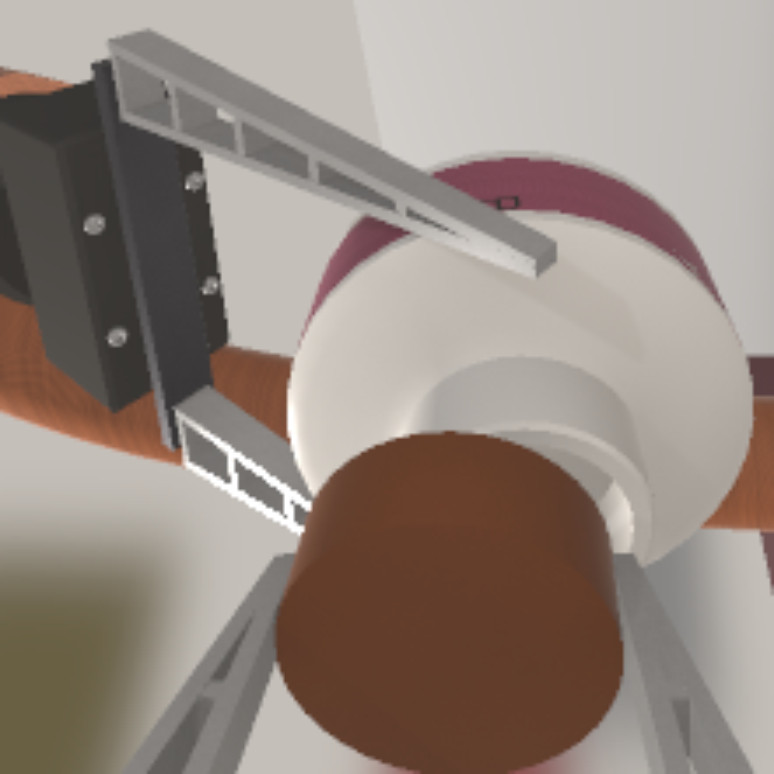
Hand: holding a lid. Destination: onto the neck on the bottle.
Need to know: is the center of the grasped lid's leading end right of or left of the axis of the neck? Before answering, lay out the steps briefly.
Leading end at x=456, y=554, neck at x=524, y=531
Gap along the axis ≈ 7.7 mm
Pushed straight on, it lands at x=458, y=513
Its miss has a component of 66.1 px left
Scale that way ≈ 5.94 px/mm
Offset = 66.1 / 5.94 = 11.1 mm
So: left
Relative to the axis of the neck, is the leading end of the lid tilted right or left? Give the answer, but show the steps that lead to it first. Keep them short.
Leading end at x=456, y=554
10 mm back along its center line: x=451, y=614
If it were straight, that would be at x=454, y=614
The difference has a component of 2.9 px left
At about 6.78 px/mm, that's 2.9 / 6.78 = 0.4 mm
Its tail end leans asin(0.4 / 10) = 2° that way, so its leading end points right
So: right
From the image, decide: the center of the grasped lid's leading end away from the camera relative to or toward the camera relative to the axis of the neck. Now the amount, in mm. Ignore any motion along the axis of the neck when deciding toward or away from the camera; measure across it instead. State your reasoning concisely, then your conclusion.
Leading end at x=456, y=554, neck at x=524, y=531
Gap along the axis ≈ 7.7 mm
Pushed straight on, it lands at x=458, y=513
Its miss has a component of 17.4 px toward the camera
Scale that way ≈ 4.55 px/mm
Offset = 17.4 / 4.55 = 3.8 mm
So: toward, 3.8 mm
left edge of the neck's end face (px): x=398, y=531
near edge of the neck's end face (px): x=525, y=429
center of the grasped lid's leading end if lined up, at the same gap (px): x=526, y=572
